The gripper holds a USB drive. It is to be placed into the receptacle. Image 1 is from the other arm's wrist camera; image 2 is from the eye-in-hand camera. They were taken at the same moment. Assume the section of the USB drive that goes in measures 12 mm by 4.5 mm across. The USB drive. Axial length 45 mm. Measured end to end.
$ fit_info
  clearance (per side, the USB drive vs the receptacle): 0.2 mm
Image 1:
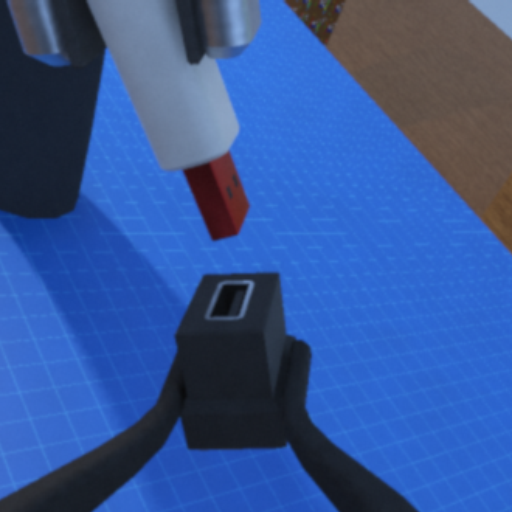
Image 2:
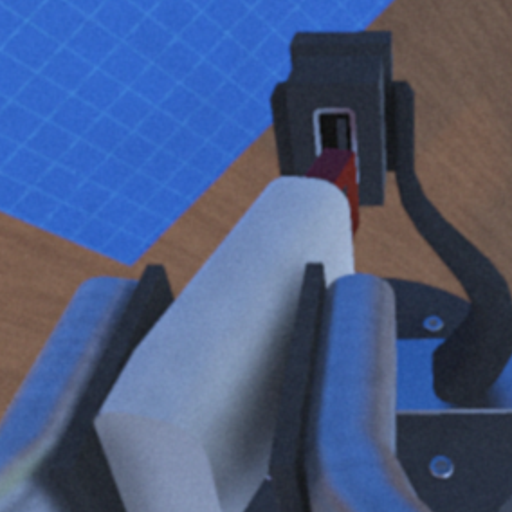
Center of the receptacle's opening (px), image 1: (230, 299)
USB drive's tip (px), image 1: (232, 223)
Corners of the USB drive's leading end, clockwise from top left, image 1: (225, 213), (251, 206), (239, 235), (211, 242)
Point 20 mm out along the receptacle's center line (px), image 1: (211, 182)
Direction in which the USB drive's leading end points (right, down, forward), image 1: [0.26, 0.80, 0.54]
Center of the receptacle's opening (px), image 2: (336, 149)
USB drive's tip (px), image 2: (342, 187)
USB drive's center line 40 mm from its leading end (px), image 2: (196, 427)
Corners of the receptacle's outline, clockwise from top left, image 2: (317, 112), (350, 112), (354, 183), (323, 184)
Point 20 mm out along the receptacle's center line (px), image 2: (322, 219)
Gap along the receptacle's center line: 0.013 m
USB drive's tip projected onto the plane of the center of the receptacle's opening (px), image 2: (349, 145)
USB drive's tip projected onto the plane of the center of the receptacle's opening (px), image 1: (243, 297)
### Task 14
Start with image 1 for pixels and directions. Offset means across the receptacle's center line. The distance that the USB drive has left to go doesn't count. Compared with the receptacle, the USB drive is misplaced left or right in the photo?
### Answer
Right
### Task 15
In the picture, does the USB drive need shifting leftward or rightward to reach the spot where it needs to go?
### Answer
It needs shifting leftward.
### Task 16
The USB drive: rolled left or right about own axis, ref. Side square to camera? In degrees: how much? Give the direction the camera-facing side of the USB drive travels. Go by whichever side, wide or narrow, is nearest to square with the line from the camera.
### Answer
Left, 17.2 degrees
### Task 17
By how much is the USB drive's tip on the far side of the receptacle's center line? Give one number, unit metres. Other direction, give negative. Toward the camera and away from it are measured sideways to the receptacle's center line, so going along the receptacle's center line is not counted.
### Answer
0.000
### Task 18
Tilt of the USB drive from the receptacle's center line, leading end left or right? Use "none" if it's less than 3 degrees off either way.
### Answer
Right
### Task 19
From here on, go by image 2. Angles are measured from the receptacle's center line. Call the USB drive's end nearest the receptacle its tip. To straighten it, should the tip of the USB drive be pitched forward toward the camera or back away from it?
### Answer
The tip should be pitched back away from the camera.
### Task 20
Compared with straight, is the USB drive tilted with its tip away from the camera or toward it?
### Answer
It's tilted with its tip toward the camera.
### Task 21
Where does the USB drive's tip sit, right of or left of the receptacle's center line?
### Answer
Right
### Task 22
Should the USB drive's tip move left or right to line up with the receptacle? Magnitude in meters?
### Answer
Left, 0.002 m
